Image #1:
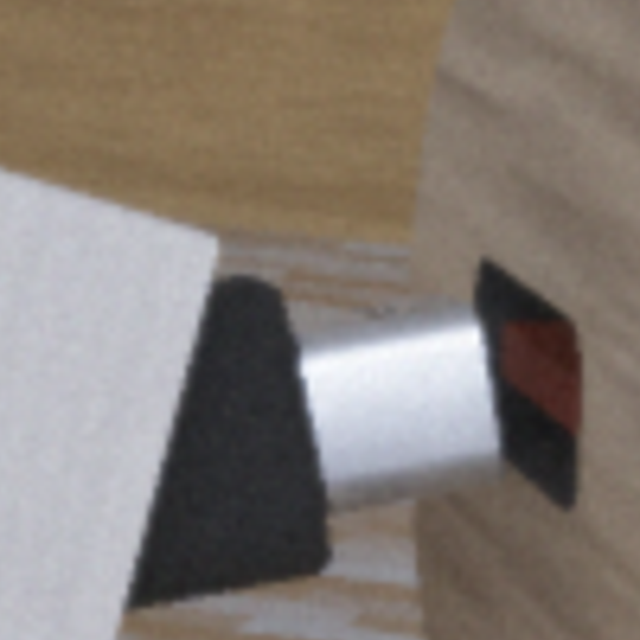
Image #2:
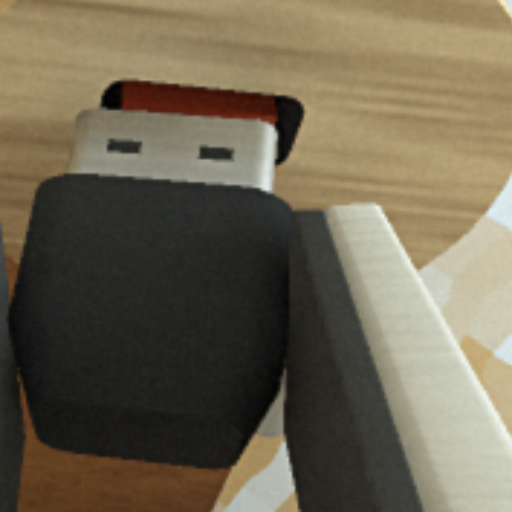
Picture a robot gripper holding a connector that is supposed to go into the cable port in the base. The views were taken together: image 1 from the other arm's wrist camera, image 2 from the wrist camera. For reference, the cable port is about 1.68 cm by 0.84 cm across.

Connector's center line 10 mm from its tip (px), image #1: (251, 426)
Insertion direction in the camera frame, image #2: [0.00, -0.74, 0.67]
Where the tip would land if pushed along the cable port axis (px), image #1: (513, 383)
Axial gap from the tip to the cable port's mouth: 1.8 mm
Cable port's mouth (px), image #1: (525, 382)

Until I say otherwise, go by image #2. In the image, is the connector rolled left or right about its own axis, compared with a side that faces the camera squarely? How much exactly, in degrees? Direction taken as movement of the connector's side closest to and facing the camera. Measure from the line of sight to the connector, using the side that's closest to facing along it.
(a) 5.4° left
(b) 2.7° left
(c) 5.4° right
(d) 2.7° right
a

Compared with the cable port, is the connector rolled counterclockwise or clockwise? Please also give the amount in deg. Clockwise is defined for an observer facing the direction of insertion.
Counterclockwise, 11.1°
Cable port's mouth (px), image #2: (198, 125)
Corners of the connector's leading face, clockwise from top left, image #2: (74, 104), (279, 119), (272, 178), (82, 163)
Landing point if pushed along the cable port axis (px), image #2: (174, 127)
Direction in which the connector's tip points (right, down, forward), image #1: [0.98, -0.20, 0.08]
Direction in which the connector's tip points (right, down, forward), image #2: [0.15, -0.83, 0.54]

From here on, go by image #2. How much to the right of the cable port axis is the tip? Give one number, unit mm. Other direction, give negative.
-1.9

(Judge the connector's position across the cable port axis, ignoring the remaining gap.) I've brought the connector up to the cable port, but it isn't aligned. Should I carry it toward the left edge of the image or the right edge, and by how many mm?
The right edge, 1.9 mm
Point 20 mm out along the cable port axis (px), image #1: (72, 401)
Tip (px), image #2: (175, 142)
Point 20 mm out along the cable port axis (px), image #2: (215, 319)
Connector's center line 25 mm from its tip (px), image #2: (136, 425)

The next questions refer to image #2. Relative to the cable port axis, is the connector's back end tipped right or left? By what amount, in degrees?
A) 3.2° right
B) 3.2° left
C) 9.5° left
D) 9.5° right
C

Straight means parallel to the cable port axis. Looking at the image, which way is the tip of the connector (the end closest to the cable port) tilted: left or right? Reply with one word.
right
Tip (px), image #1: (474, 385)

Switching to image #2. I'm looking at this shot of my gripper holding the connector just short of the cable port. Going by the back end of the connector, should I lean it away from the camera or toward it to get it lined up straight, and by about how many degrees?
Toward the camera, 7.8°
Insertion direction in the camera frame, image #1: [0.96, -0.09, 0.27]

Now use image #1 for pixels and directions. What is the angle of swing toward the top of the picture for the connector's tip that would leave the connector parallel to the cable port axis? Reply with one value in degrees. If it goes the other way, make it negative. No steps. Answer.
-7.9

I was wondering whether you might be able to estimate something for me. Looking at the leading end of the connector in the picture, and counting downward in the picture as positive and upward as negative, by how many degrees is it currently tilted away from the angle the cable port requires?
-7.9°
